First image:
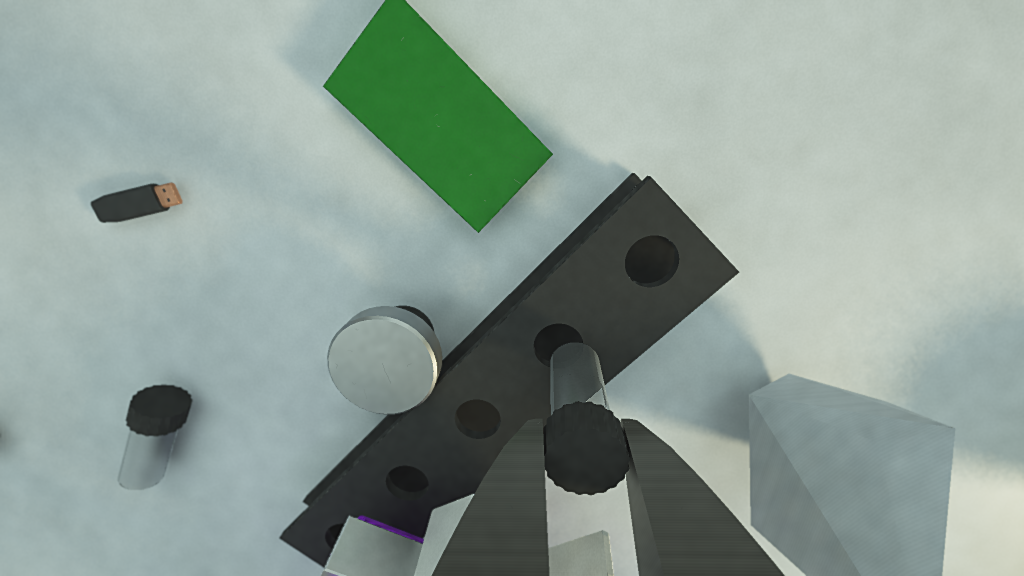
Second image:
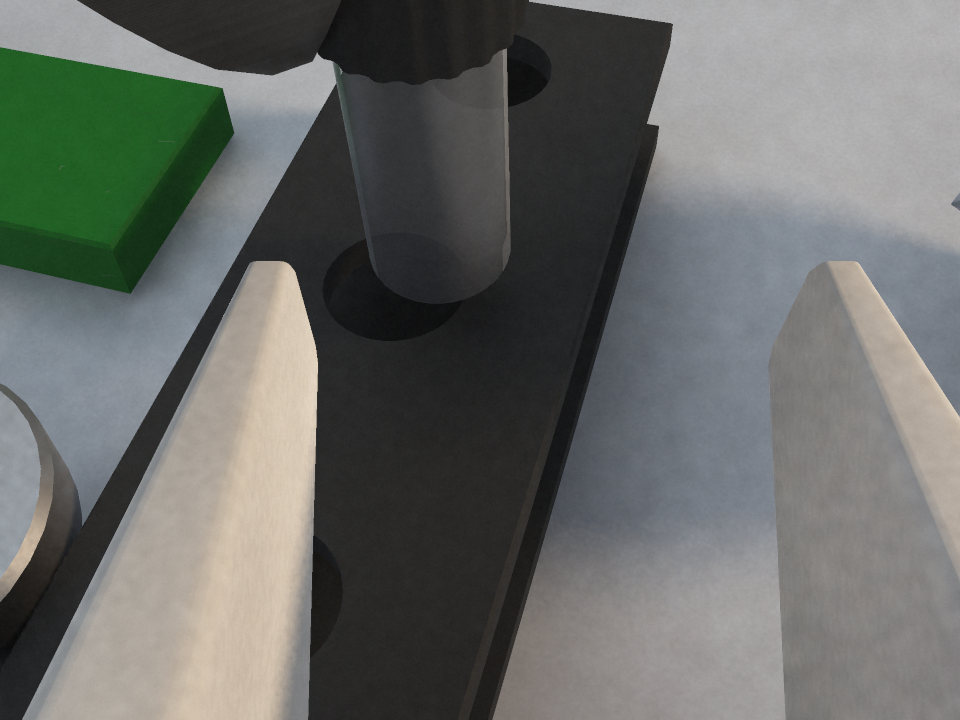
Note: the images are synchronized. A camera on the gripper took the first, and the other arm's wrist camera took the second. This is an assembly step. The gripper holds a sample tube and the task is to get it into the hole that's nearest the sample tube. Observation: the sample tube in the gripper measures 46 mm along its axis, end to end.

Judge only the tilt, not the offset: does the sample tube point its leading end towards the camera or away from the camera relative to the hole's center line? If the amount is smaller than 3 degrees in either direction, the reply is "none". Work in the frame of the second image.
Away
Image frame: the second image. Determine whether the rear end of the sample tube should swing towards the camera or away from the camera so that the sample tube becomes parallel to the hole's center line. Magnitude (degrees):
4.0 degrees away
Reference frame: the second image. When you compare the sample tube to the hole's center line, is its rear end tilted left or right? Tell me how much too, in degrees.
1.1 degrees left
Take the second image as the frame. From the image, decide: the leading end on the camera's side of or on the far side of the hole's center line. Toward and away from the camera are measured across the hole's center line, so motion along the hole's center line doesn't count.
Camera's side
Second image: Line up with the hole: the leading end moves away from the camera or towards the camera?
Away
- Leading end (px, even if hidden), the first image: (574, 362)
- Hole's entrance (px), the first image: (558, 346)
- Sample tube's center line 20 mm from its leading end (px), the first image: (578, 397)
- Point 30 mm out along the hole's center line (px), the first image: (565, 392)
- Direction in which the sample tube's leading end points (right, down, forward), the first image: [0.08, -0.36, 0.93]
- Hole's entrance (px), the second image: (394, 284)
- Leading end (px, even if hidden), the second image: (440, 251)
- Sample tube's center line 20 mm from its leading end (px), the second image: (427, 129)
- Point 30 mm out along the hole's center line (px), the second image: (369, 88)
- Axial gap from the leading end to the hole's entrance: 6.0 mm
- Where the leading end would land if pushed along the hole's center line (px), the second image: (443, 285)
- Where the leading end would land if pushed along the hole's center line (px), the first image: (572, 354)
